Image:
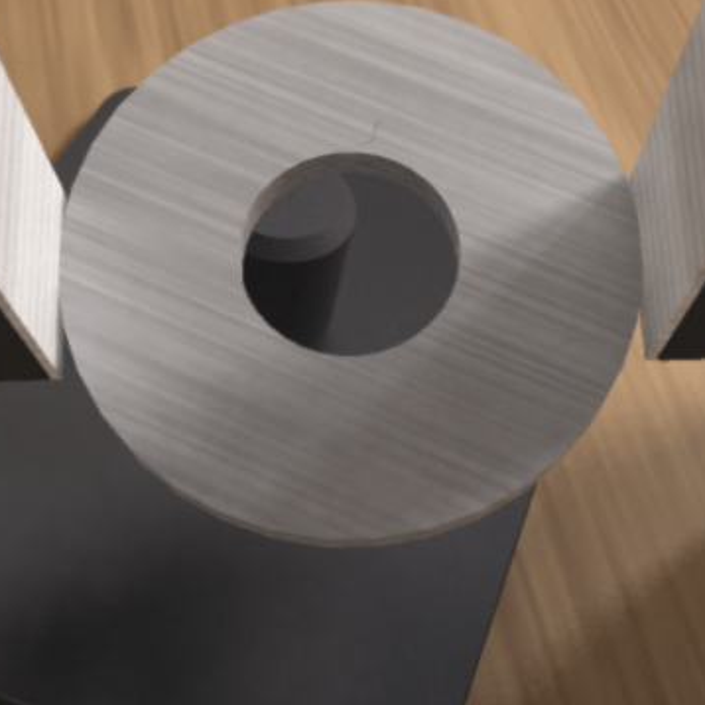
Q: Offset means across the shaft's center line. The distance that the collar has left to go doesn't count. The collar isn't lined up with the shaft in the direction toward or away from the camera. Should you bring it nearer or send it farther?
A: Farther

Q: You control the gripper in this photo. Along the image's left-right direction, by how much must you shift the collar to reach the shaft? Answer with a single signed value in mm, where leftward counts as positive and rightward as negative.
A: +9.1 mm

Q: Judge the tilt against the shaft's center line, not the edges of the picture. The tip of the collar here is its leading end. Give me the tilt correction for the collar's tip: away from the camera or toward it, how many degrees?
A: Toward the camera, 20°

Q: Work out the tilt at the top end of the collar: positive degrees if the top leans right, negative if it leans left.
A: -7°
